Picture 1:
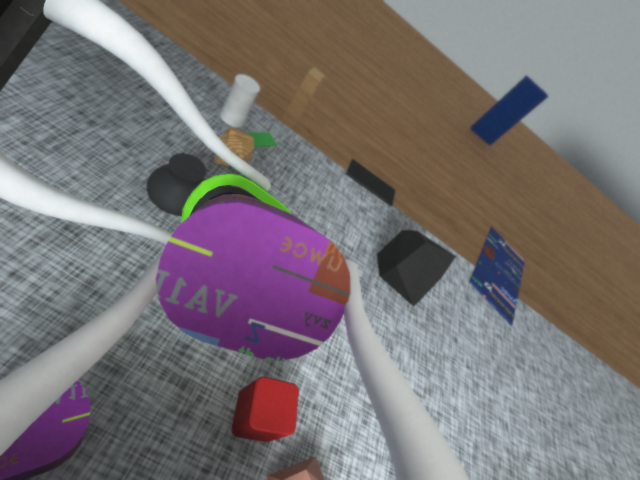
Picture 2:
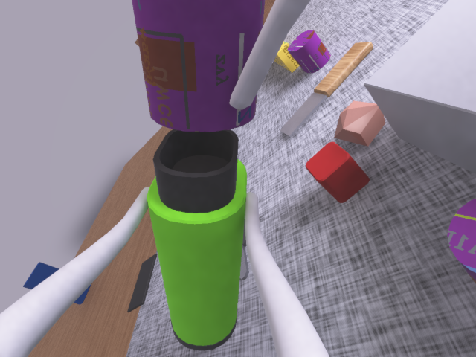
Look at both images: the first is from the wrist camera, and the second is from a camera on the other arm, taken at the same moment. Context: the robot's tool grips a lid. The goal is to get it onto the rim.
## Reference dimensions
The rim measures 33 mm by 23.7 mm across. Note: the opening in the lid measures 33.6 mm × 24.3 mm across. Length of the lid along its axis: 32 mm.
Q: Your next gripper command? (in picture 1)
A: Twist the lid 13 degrees clockwise, as seen from its tail end. Shift the lid 2.7 mm left and 3.0 mm up in the image. Then guide it straight on.

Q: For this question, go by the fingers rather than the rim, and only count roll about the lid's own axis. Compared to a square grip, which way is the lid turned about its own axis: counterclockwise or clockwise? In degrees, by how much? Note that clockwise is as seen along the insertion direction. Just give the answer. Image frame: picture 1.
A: 20 degrees clockwise

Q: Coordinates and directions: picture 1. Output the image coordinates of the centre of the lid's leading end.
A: (253, 251)

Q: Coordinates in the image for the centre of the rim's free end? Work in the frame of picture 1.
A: (242, 234)

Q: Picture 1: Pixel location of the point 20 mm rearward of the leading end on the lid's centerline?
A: (256, 270)

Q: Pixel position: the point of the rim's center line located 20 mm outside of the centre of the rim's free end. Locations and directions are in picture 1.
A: (243, 247)

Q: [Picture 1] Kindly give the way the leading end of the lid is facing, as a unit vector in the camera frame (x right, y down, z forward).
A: [-0.24, -0.16, 0.96]

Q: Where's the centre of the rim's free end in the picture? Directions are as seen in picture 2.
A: (199, 146)

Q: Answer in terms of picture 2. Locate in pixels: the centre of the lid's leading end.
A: (202, 104)

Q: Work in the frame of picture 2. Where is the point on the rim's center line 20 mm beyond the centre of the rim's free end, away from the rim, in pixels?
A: (196, 78)

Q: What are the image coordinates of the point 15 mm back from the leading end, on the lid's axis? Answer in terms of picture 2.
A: (200, 47)

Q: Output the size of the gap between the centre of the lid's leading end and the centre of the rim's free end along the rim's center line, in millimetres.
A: 11.8

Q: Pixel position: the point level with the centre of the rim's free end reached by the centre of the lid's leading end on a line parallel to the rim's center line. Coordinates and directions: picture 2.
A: (203, 140)

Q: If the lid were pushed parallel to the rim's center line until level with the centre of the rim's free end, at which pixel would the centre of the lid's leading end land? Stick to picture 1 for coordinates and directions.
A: (251, 243)
